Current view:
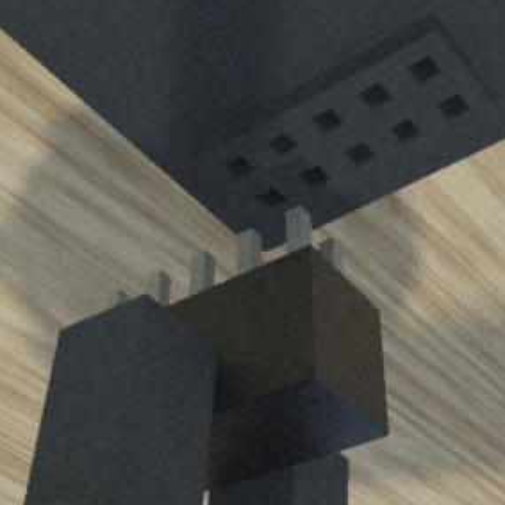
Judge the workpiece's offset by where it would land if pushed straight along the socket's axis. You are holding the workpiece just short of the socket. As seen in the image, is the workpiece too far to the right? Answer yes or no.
No
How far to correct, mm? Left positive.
-17.1 mm
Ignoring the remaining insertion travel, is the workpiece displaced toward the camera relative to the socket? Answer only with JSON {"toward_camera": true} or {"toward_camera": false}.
{"toward_camera": false}
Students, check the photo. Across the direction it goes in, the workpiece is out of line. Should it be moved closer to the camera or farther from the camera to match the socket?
Closer
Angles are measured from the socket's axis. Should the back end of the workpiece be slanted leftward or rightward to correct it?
It should be slanted leftward.
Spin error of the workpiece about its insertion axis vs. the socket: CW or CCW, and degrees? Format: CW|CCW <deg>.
CW 2.2
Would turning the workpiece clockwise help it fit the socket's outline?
No.
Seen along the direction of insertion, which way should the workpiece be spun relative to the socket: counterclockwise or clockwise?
It should be spun counterclockwise.
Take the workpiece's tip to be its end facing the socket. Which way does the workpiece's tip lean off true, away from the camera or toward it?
Toward
